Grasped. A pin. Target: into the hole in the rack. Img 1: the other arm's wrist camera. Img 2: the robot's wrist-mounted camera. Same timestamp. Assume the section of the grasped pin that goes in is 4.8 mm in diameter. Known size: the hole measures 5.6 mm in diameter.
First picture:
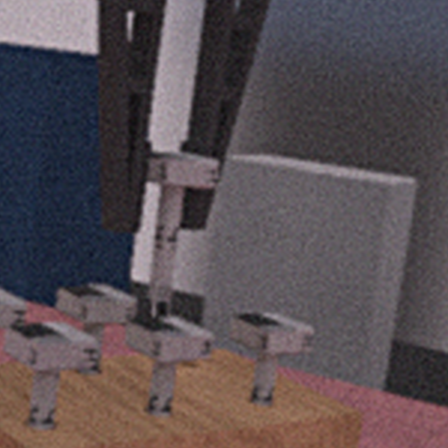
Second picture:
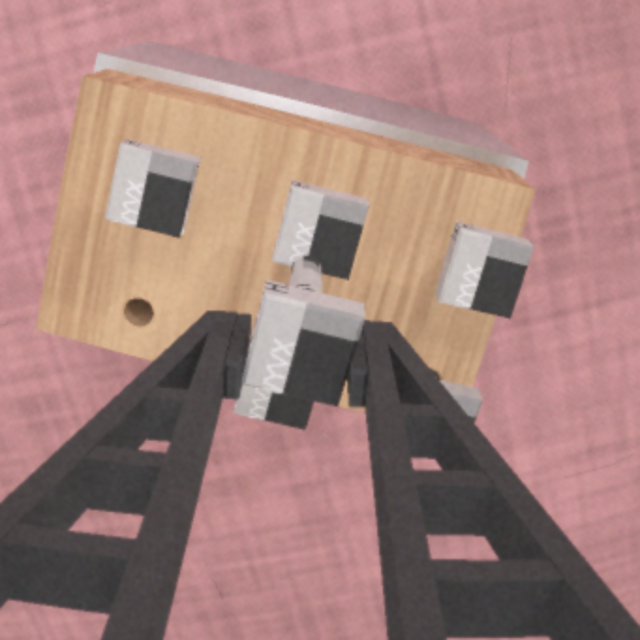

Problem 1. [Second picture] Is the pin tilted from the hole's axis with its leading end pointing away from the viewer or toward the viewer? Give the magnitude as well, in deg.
1° toward
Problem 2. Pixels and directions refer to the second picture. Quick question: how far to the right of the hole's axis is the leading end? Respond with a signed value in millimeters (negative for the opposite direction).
+24.3
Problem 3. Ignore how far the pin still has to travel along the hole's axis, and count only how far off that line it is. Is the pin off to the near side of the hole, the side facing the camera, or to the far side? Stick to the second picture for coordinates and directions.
near
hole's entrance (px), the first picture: (186, 363)
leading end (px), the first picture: (157, 313)
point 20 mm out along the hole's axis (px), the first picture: (197, 281)
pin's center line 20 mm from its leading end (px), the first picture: (168, 218)
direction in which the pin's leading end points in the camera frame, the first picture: [-0.11, 0.99, 0.13]
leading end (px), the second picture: (306, 269)
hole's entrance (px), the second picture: (138, 313)
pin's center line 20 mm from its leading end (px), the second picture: (303, 315)
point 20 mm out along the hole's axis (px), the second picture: (114, 354)
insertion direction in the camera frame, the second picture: [0.05, -0.21, 0.98]
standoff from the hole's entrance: 18.9 mm
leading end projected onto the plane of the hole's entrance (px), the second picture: (307, 238)
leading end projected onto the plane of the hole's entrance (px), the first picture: (145, 401)
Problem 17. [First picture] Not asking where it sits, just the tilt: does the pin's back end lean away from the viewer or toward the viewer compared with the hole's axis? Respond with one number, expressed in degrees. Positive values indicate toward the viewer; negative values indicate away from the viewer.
-1
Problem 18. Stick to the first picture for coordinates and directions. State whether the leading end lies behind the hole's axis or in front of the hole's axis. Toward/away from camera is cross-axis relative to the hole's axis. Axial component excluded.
in front
